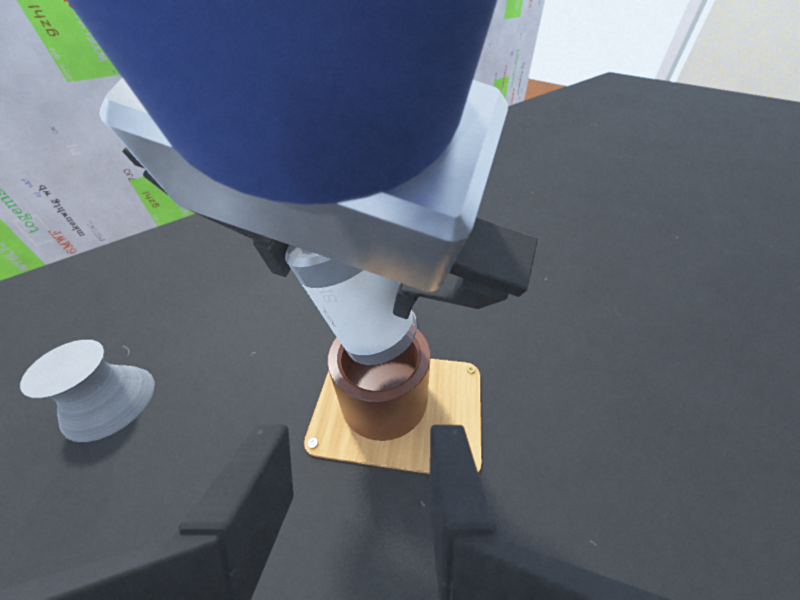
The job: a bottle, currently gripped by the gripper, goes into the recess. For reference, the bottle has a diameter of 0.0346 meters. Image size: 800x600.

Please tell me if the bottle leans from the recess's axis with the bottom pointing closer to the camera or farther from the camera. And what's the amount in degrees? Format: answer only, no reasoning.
Closer, 7°
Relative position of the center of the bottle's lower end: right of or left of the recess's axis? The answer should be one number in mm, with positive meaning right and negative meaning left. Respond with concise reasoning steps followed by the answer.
Bottom at (382,337), recess at (379,353)
Gap along the axis ≈ 13.1 mm
Pushed straight in, it lands at (384,353)
Its miss has a component of 5.2 px right
Scale that way ≈ 2.03 px/mm
Offset = 5.2 / 2.03 = 2.6 mm
So: 2.6
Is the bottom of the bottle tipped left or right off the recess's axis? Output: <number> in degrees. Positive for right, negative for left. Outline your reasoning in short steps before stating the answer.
Bottom at (382,337)
30 mm back along its center line: (356,289)
If it were straight, that would be at (378,290)
The difference has a component of 21.8 px left
At about 2.46 px/mm, that's 21.8 / 2.46 = 8.9 mm
Its upper end leans asin(8.9 / 30) = 17° that way, so its bottom points right
So: 17
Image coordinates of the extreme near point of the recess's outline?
(382,388)
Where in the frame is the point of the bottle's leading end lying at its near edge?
(384,362)
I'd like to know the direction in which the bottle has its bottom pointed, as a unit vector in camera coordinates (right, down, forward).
[0.32, 0.73, 0.61]
